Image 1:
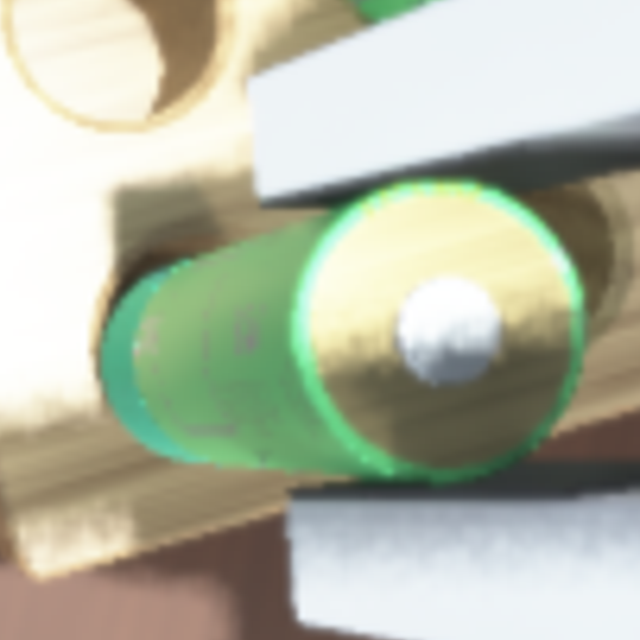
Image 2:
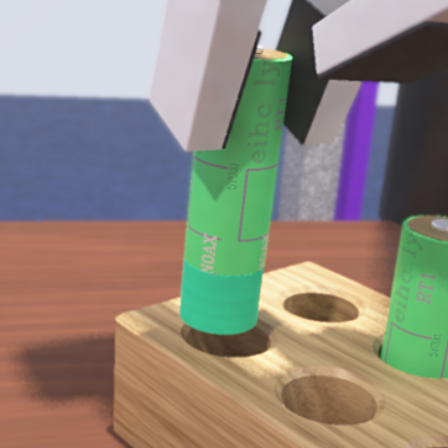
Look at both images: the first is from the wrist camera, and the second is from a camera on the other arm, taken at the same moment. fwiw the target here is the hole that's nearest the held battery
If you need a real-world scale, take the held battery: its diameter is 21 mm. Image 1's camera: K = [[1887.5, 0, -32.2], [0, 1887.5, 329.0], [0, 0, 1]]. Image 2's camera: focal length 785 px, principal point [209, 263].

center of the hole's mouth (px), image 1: [208, 338]
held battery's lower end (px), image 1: [197, 362]
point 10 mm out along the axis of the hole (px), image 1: [229, 336]
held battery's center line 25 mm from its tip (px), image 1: [263, 354]
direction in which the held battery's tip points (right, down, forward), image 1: [-0.12, 0.05, 0.99]
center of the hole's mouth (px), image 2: [229, 333]
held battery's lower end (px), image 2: [218, 316]
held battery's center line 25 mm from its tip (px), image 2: [227, 230]
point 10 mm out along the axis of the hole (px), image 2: [232, 300]
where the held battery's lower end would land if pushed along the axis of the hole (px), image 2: [216, 331]
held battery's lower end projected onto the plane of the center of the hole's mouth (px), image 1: [188, 363]
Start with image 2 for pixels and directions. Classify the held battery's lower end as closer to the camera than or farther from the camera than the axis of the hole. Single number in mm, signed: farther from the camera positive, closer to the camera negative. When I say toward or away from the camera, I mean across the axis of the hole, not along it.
1
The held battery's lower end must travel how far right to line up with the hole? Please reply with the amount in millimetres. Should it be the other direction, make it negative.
3
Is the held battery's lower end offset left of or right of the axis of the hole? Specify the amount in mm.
3 mm left
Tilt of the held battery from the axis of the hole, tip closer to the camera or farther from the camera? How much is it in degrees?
1° farther
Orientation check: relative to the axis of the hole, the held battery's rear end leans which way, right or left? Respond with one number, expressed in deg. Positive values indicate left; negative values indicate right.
-2
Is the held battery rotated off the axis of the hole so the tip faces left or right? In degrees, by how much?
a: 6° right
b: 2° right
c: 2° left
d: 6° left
c
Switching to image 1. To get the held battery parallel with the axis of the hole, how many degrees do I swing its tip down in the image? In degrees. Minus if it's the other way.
-1
